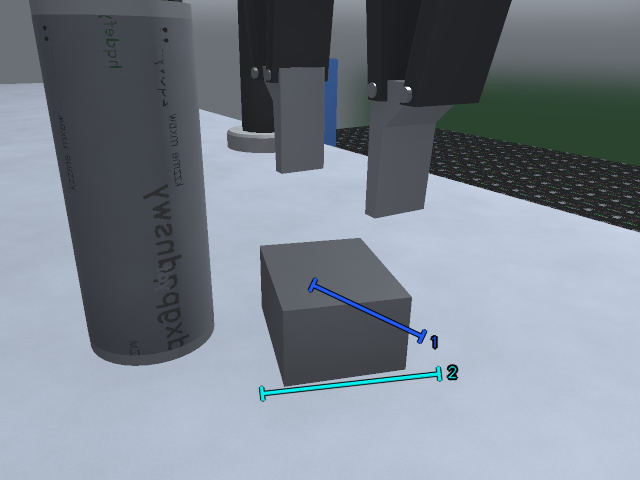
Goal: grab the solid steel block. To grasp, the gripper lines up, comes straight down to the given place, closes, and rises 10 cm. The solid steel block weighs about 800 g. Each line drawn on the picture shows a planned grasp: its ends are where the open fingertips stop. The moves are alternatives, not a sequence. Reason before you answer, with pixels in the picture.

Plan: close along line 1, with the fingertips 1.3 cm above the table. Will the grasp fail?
Open fingertips: (312, 285) and (422, 336)
Way in: a finger hits the solid steel block at (287, 250).
Answer: Yes.

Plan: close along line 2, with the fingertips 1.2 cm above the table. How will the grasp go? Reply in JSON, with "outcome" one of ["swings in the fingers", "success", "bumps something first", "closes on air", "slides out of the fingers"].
Open fingertips: (262, 393) and (439, 373)
Way in: clear.
Between the pads: nothing. They close 0.7 cm to the side of it.
Answer: {"outcome": "closes on air"}
